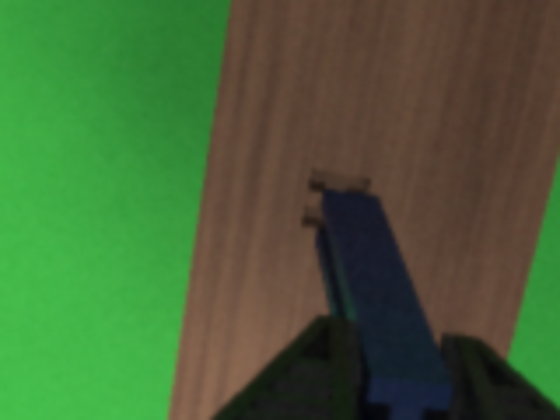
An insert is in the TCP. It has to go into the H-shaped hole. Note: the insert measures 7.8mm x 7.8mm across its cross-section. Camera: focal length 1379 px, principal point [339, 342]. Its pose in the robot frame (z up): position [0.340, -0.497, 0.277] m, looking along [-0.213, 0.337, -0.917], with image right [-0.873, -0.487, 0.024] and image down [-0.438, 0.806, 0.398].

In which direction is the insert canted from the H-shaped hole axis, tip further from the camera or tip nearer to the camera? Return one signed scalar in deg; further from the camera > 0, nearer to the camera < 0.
2

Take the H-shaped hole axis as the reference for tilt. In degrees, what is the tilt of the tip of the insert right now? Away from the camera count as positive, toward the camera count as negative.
+2°

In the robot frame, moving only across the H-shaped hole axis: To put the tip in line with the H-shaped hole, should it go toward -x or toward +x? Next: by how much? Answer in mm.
1.8 mm +x

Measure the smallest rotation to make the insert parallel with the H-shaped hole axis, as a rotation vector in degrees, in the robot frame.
[-3, 2, 0]

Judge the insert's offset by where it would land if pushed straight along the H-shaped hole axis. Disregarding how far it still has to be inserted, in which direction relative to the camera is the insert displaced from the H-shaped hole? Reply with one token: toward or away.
away

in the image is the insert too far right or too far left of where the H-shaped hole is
too far right

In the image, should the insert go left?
Yes

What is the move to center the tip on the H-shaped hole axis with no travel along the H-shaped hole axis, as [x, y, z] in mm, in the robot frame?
[1.8, -0.3, 0.0]

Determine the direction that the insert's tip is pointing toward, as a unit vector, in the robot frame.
[0.03, 0.06, -1.00]

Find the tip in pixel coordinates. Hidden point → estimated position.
[346, 218]

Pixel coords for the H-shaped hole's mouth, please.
[335, 202]

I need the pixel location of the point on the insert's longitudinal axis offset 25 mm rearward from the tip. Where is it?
[363, 276]

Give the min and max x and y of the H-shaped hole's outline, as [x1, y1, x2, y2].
[303, 170, 368, 234]

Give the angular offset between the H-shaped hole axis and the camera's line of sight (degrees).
18

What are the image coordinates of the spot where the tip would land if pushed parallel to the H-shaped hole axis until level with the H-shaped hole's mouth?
[345, 209]

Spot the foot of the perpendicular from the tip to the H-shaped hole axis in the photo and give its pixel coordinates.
[336, 211]
